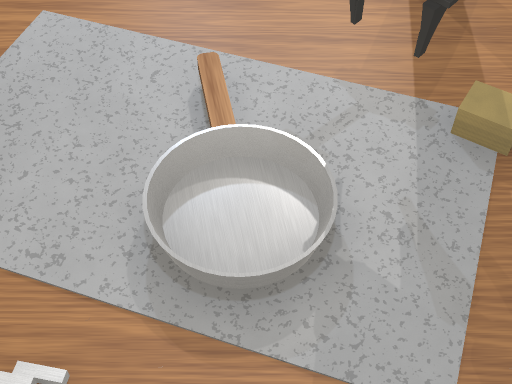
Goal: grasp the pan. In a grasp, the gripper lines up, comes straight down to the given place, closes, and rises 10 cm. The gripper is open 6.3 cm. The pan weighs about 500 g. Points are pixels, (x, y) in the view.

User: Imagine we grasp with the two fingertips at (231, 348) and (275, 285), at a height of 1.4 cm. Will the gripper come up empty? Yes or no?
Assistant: Yes
